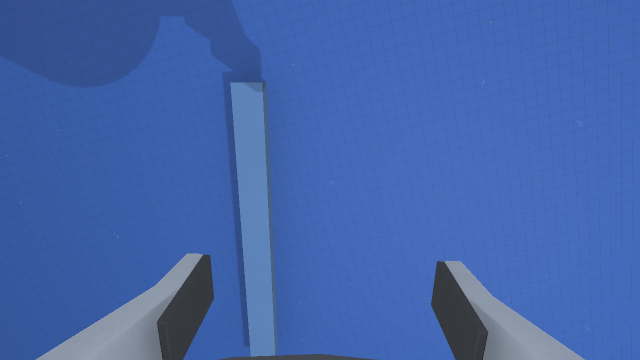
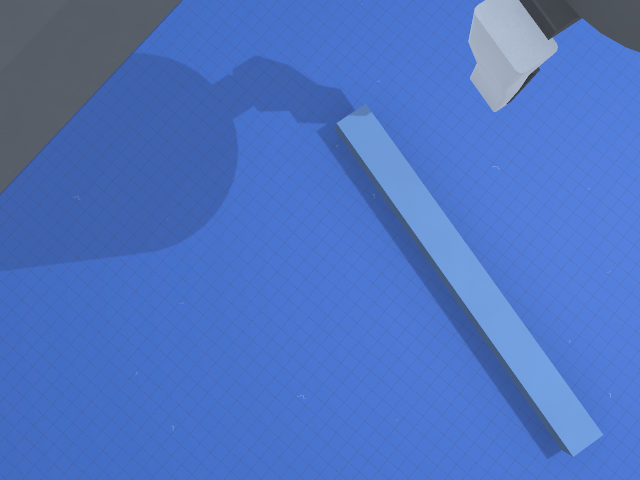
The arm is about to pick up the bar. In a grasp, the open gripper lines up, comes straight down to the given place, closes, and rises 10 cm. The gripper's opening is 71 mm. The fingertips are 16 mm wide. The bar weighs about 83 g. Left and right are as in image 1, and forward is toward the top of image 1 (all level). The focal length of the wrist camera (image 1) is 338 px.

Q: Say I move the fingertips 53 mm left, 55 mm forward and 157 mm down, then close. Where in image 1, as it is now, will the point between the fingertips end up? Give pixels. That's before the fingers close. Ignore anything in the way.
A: (251, 86)

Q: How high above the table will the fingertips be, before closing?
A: 7 mm

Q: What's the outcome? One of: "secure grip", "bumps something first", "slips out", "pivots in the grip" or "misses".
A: secure grip

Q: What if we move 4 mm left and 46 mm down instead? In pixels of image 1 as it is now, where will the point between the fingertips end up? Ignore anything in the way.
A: (315, 221)

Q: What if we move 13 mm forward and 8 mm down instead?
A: (322, 231)

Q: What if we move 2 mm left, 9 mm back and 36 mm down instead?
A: (319, 249)

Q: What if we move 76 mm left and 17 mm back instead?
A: (99, 321)

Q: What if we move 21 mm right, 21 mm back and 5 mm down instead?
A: (381, 322)

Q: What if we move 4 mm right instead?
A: (334, 280)

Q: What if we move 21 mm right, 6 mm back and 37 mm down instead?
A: (373, 241)
